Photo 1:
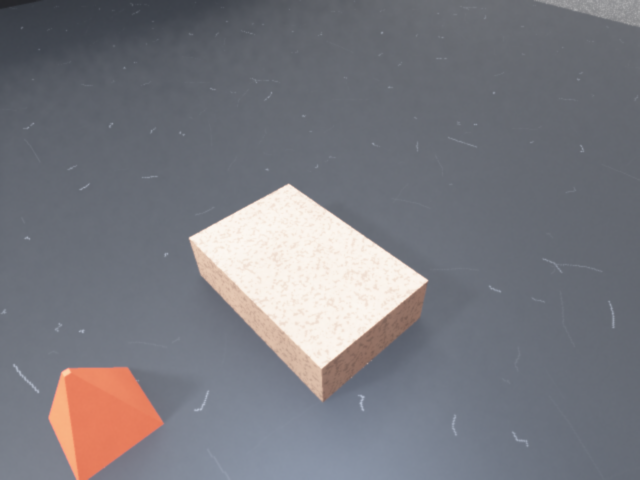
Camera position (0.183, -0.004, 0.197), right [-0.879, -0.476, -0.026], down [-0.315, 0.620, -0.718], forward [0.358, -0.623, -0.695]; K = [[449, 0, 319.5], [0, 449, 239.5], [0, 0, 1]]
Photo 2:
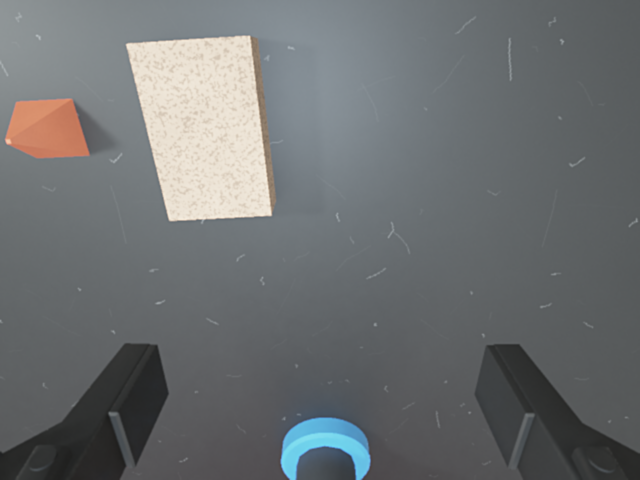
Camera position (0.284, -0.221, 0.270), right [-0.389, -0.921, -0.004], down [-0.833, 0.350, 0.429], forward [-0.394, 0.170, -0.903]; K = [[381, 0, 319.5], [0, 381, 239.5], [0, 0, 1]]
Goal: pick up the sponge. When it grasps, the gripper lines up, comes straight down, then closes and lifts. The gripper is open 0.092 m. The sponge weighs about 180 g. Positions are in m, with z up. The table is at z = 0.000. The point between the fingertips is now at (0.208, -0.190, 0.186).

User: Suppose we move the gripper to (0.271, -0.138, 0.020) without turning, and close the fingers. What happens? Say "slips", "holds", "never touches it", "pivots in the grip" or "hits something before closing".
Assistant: holds
